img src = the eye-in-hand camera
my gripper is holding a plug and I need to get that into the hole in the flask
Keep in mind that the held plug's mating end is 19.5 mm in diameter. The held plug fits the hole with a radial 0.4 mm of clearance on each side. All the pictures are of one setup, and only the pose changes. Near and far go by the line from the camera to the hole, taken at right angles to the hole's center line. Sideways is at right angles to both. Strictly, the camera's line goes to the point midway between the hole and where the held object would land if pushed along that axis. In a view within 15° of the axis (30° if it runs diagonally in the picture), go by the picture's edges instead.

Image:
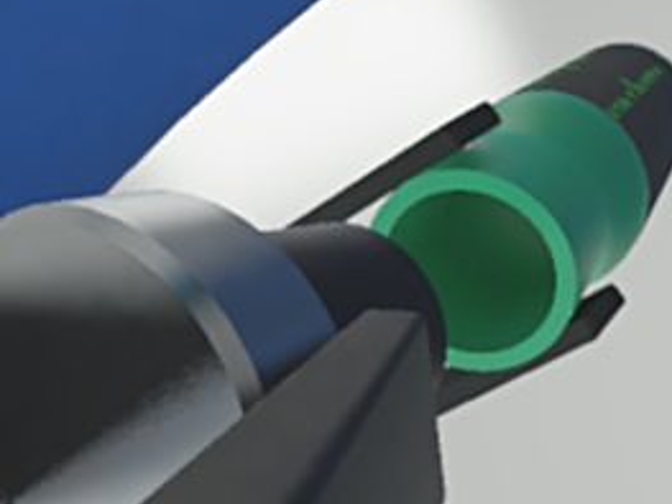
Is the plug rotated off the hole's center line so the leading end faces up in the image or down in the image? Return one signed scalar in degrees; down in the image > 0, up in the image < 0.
5
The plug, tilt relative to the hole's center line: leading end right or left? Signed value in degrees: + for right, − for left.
19
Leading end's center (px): [360, 324]
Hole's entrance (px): [470, 274]
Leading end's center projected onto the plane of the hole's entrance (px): [465, 230]

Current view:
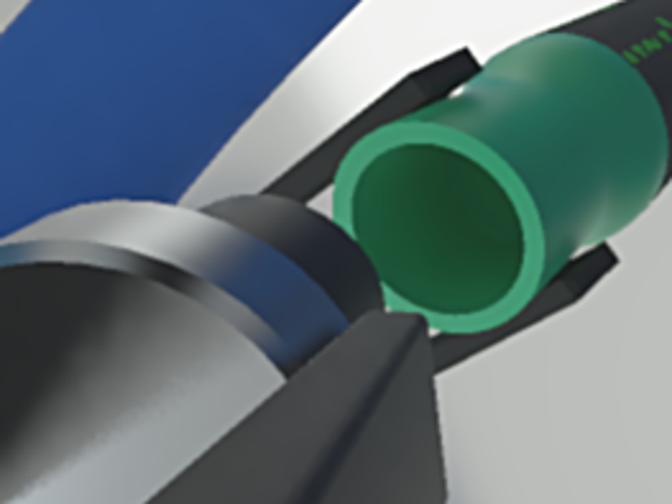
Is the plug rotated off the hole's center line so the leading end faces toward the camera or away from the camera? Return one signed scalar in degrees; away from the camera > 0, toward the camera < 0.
7
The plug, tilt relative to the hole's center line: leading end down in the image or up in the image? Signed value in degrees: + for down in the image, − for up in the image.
-6
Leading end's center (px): [279, 293]
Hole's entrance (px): [437, 232]
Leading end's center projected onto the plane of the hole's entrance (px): [425, 200]

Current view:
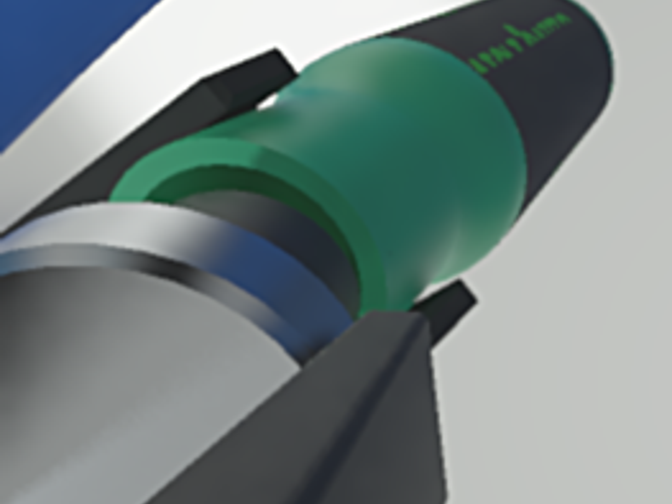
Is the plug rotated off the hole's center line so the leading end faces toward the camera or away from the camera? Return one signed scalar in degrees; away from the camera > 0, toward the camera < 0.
4
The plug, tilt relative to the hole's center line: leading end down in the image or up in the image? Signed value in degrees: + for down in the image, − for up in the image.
-7
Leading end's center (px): [249, 290]
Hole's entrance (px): [247, 274]
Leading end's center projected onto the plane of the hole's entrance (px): [274, 271]

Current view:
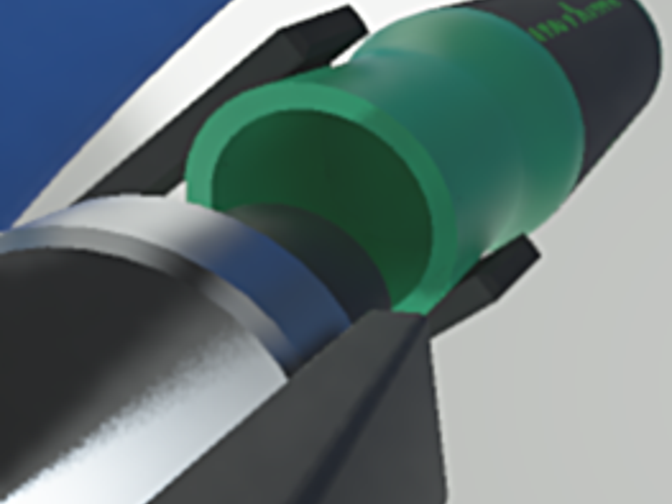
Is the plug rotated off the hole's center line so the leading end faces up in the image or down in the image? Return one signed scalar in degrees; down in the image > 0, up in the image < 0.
0
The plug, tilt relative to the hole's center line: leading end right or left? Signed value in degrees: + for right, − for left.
0
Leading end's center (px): [289, 303]
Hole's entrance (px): [322, 219]
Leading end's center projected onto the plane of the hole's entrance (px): [331, 272]

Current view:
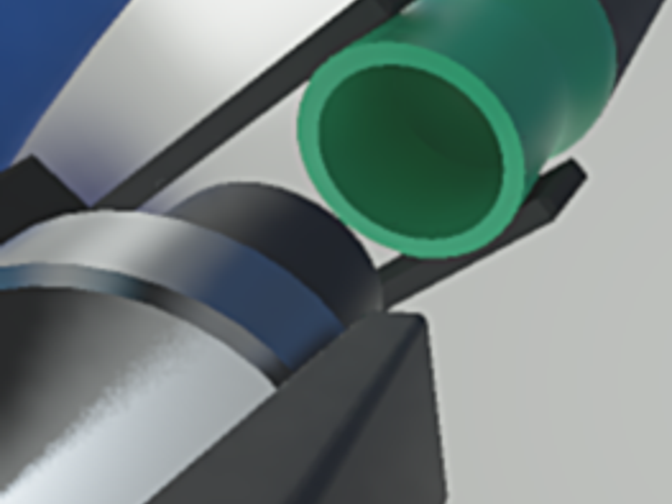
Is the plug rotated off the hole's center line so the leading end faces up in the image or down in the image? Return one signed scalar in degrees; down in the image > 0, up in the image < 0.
-1
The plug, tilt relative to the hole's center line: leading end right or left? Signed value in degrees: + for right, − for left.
-2
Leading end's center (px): [274, 278]
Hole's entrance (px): [411, 156]
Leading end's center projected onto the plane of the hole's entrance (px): [396, 156]

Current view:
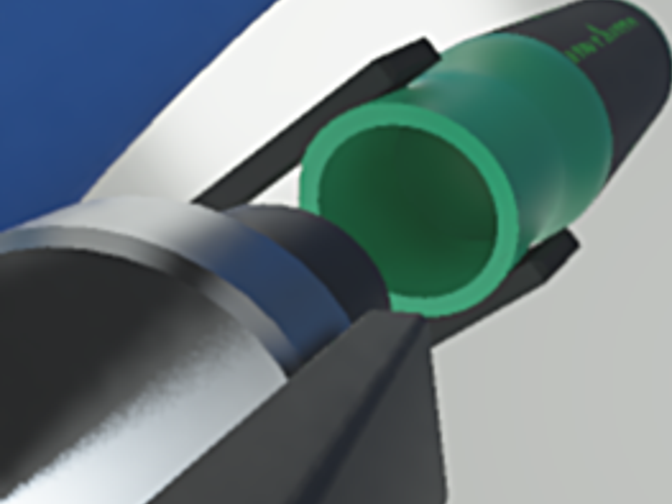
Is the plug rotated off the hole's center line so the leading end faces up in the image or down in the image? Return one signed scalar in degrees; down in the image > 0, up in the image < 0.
0
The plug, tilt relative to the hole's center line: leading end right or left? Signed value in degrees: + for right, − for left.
0
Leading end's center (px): [289, 303]
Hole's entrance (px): [408, 214]
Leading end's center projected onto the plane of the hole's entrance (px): [408, 214]

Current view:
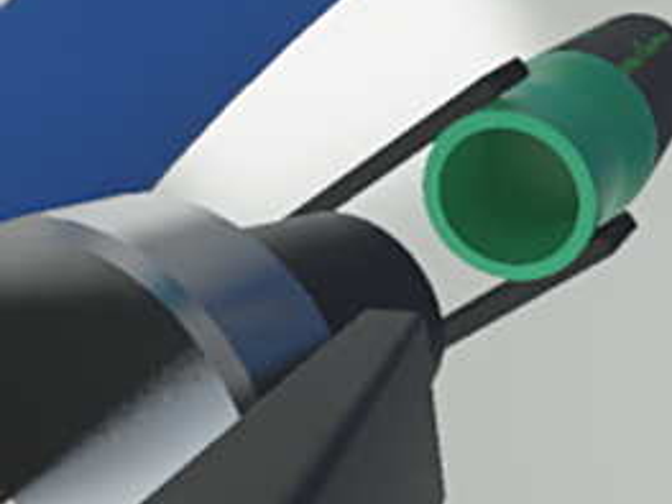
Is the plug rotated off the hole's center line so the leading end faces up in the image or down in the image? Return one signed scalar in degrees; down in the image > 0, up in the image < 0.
2
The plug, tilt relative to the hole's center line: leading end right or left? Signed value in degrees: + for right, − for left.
18
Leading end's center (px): [356, 313]
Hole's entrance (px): [509, 198]
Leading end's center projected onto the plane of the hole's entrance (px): [529, 162]

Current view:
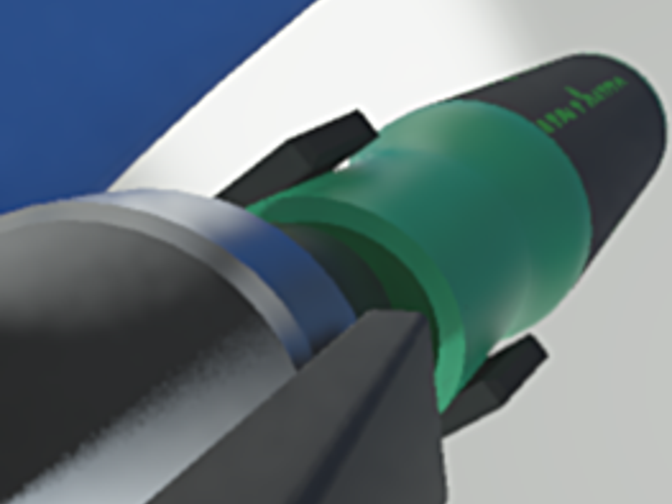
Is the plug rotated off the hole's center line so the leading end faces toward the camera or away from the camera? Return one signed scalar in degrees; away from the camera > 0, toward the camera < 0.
3
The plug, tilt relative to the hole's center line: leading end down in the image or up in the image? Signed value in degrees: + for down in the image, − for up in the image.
4
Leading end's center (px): [293, 323]
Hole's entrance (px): [328, 330]
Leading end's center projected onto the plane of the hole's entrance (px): [307, 313]
